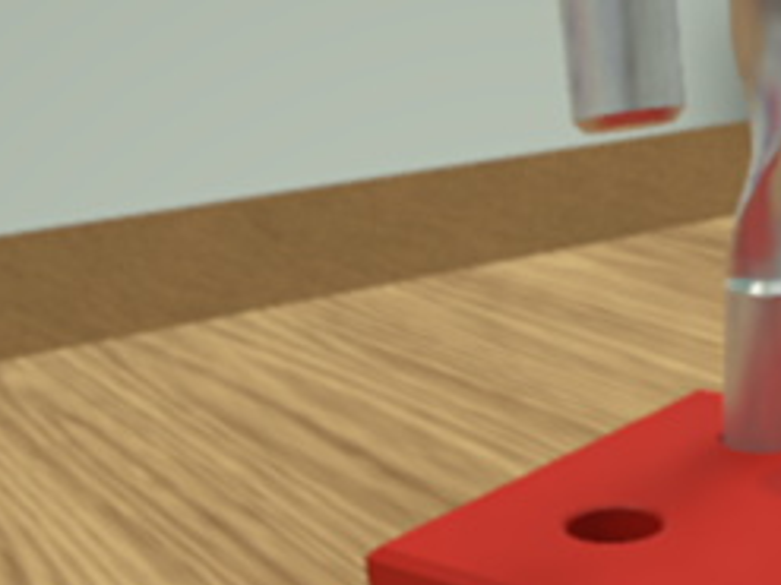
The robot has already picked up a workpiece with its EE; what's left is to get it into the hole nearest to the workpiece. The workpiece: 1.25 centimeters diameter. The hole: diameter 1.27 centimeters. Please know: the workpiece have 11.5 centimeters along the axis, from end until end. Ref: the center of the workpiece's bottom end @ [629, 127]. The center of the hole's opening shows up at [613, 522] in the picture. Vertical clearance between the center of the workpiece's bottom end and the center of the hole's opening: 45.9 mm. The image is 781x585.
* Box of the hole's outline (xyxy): [564, 503, 663, 542]
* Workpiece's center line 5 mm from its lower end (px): [624, 76]
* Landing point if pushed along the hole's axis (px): [638, 522]
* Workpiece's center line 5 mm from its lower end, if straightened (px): [628, 76]

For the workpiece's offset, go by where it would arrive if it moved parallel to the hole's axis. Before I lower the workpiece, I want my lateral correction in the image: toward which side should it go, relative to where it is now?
The left.

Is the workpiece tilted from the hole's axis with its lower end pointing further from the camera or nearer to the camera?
Nearer

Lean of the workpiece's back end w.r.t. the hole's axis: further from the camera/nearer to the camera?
Further

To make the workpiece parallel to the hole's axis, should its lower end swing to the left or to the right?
Left

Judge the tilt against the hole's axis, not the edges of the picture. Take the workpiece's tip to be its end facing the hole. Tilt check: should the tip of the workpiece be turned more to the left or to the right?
left
